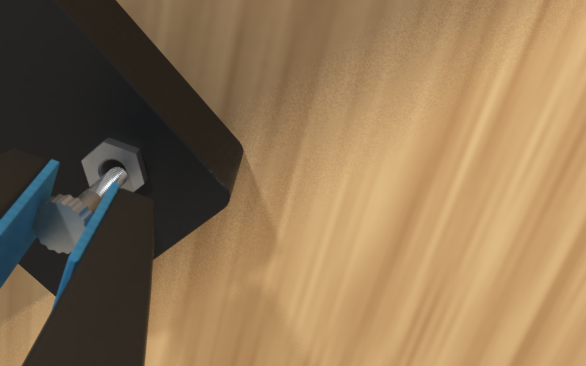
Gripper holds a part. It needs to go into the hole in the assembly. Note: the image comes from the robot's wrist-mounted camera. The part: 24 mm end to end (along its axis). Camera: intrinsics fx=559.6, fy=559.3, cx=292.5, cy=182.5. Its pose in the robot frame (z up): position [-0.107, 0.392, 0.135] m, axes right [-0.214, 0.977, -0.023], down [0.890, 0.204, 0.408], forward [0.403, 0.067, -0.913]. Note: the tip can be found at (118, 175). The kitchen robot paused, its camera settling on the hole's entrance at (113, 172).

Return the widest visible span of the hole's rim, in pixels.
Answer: 27 px
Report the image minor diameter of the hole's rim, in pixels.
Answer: 23 px
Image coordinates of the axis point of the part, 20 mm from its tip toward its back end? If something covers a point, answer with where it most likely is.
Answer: (71, 217)
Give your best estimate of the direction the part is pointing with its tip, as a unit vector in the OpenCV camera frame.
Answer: [0.12, -0.37, 0.92]
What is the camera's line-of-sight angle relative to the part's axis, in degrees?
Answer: 32°
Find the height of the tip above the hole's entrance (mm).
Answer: 0.3 mm
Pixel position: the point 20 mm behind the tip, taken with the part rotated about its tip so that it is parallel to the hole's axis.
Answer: (82, 221)
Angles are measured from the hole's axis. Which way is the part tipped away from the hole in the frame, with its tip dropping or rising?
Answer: dropping
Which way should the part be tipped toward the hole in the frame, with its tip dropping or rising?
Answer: rising
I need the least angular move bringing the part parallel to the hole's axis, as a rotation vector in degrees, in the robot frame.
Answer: [-6, 1, 0]
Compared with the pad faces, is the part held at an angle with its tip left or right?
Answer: Right
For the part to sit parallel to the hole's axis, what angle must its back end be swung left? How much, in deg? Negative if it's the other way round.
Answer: -6
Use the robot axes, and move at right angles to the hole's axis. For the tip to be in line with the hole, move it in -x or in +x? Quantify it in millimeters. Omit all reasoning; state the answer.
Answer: -x, 0.3 mm
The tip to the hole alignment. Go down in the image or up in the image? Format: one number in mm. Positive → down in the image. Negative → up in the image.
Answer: -0.5
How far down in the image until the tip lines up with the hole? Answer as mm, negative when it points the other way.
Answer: -0.5
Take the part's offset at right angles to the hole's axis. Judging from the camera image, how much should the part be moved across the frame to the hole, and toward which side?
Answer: 1.2 mm toward the left
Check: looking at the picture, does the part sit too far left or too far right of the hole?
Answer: Too far right
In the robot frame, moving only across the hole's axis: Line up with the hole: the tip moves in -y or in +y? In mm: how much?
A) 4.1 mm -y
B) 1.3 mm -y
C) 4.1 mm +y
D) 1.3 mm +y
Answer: B
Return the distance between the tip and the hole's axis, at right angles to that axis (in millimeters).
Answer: 1.3 mm
